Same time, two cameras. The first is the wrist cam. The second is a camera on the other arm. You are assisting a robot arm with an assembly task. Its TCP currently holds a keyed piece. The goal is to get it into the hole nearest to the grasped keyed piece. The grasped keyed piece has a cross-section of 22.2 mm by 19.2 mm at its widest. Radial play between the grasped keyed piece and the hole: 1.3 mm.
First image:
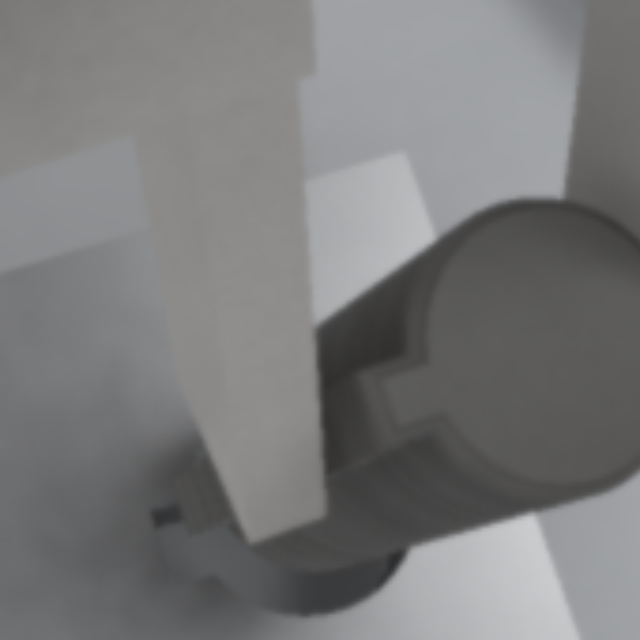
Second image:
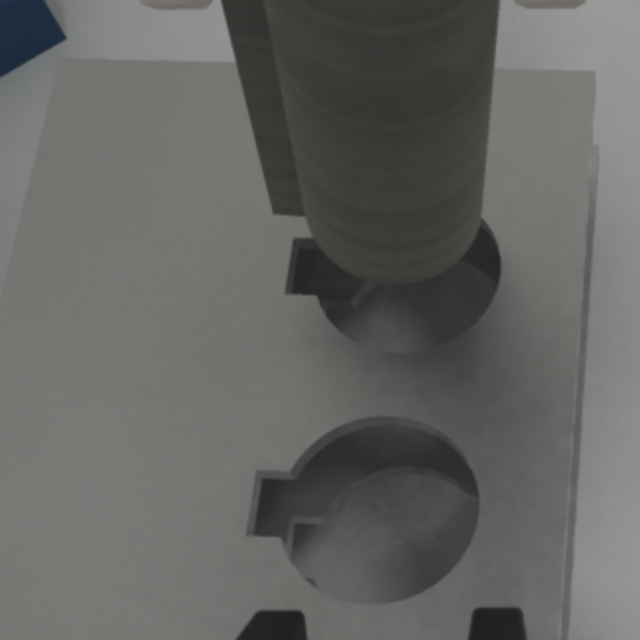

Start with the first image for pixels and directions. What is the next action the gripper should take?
Swing the keyed piece's upper end 11° left, pivoting on its lower end. Shift the keyed piece 0.17 cm down in the image. Then guide it straight in.
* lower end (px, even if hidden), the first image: [308, 464]
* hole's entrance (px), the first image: [305, 500]
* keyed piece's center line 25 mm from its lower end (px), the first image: [399, 421]
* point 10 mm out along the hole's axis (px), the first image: [316, 483]
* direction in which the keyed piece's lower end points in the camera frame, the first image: [-0.32, 0.07, 0.94]
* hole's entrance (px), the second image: [407, 269]
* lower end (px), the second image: [394, 208]
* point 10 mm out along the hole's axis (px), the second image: [392, 220]
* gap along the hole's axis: 0.95 cm
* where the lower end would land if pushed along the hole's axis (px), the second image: [408, 255]
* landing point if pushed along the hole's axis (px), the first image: [297, 482]

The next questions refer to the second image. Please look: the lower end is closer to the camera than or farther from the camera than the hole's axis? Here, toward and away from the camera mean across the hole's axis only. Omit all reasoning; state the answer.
farther

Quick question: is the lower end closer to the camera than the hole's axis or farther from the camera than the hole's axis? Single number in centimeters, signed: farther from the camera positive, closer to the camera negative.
0.18
